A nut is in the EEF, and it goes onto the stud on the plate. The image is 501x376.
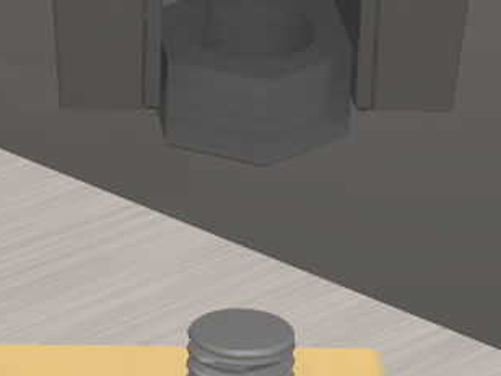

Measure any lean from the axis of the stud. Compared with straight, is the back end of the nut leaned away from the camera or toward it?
Toward the camera
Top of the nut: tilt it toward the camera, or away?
Away
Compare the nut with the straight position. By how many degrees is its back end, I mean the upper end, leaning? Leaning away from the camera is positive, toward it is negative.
-8°
